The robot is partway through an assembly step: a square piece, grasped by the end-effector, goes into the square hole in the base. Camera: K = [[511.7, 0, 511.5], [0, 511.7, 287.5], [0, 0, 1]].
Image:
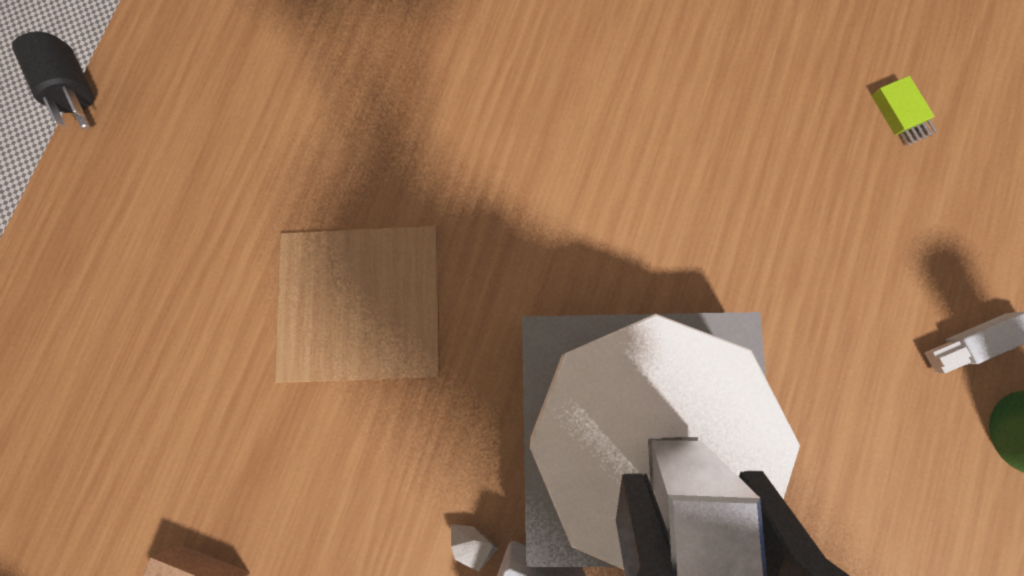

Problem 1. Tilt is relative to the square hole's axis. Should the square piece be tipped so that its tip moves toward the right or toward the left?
Its tip should move toward the left.
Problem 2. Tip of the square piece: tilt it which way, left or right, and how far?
10° to the left
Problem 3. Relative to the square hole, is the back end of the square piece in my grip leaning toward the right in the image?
No
